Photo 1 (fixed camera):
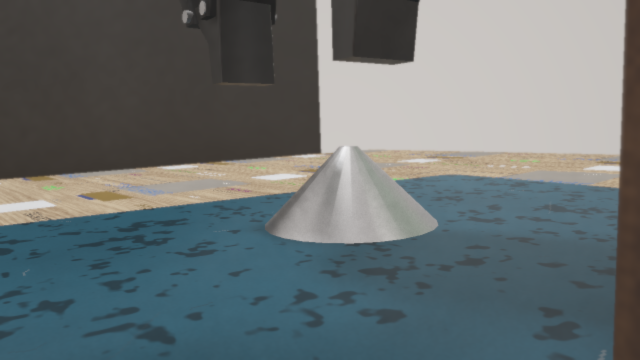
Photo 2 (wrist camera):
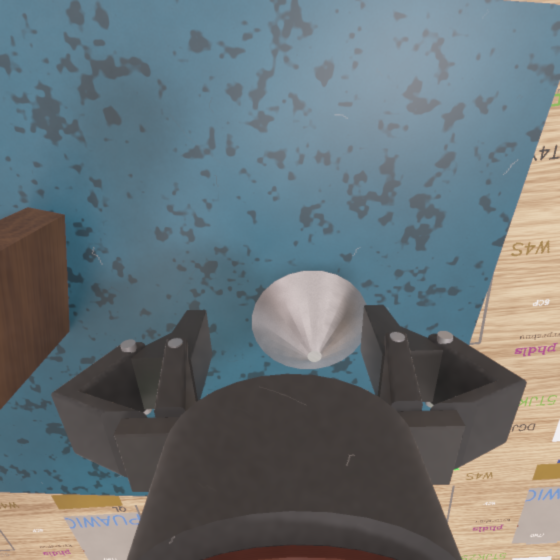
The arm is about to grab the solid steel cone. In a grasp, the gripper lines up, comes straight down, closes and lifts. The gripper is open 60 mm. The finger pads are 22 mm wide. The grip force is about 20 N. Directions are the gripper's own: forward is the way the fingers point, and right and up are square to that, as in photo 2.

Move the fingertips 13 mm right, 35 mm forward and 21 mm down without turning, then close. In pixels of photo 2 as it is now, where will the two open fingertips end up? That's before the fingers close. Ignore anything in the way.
[252, 327] and [371, 324]

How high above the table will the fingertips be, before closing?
18 mm

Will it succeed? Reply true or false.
false

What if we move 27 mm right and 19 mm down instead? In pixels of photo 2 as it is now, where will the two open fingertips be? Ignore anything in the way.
[278, 368] and [423, 365]

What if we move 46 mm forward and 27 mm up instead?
[219, 230] and [346, 226]

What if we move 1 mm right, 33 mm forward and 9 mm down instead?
[224, 309] and [348, 306]

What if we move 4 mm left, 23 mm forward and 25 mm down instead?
[215, 349] and [340, 345]

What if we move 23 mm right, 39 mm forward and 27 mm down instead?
[272, 332] and [388, 328]

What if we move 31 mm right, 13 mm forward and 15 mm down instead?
[288, 342] and [425, 338]

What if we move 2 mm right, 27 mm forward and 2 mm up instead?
[223, 296] and [355, 292]
